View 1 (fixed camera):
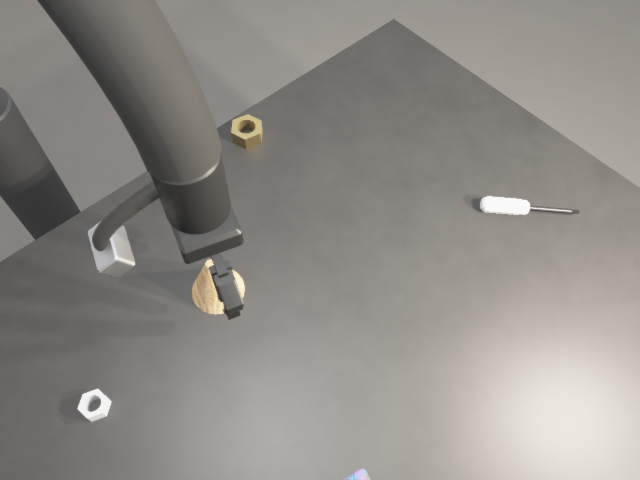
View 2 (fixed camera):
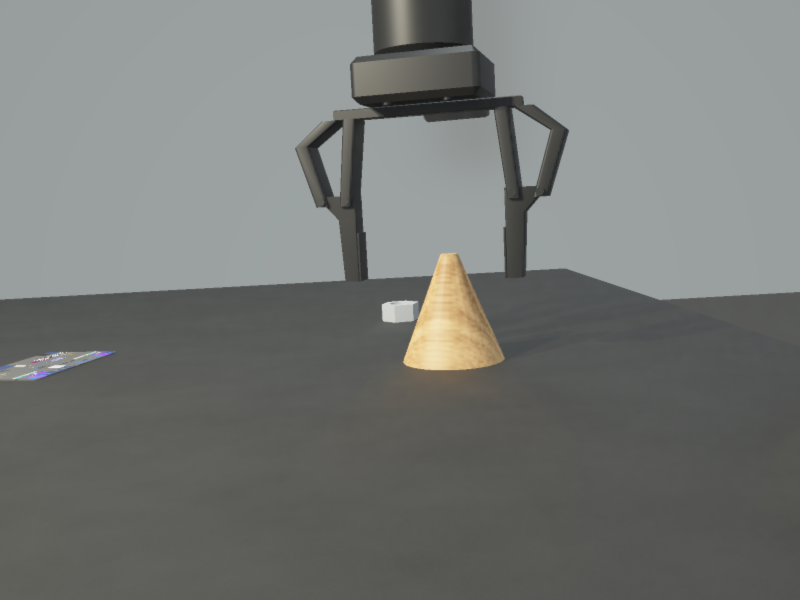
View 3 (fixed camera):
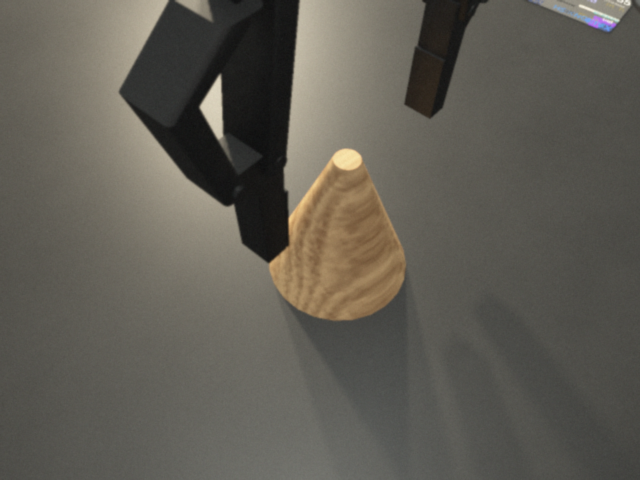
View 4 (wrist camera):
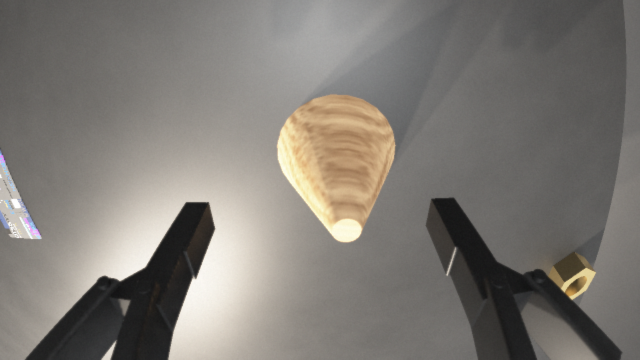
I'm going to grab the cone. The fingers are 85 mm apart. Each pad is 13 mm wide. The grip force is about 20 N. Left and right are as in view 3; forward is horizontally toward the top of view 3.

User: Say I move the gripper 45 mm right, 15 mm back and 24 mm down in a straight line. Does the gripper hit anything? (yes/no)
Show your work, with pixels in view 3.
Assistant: Path of the gripper's tip: (352, 168) to (460, 239)
Height above the table: 49 mm to 25 mm
Nothing is in the way.
Answer: no
